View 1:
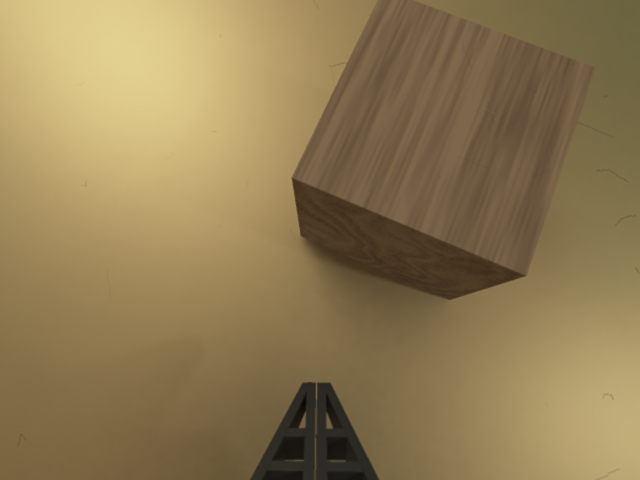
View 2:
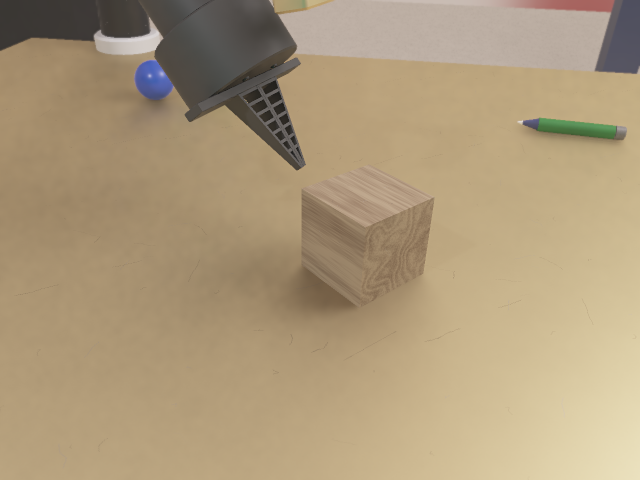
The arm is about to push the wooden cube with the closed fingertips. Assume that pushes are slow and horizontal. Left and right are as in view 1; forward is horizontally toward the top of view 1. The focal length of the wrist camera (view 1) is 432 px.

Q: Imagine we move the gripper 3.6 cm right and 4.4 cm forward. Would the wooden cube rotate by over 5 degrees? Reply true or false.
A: true
